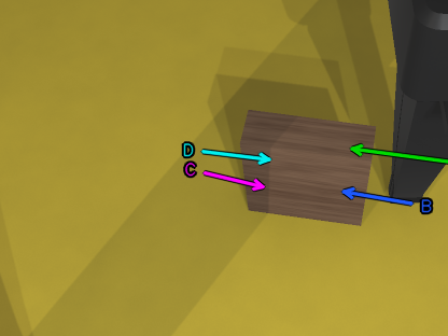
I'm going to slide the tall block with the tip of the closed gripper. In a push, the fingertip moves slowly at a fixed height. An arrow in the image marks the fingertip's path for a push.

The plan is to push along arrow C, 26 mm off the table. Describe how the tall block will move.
It slides, and turns counterclockwise by about 10° (seen from above).
